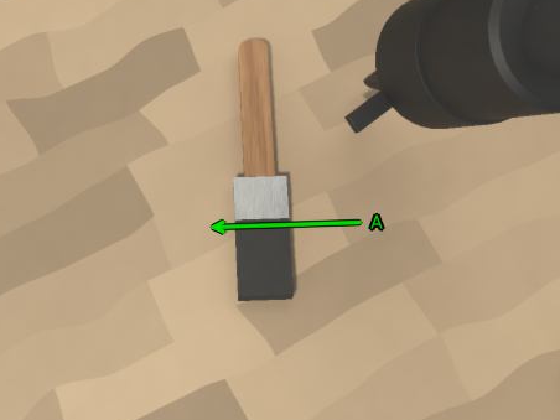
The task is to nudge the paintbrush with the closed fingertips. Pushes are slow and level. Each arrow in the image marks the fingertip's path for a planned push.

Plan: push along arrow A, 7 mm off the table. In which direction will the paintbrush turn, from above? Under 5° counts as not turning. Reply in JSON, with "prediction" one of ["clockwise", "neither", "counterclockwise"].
{"prediction": "clockwise"}
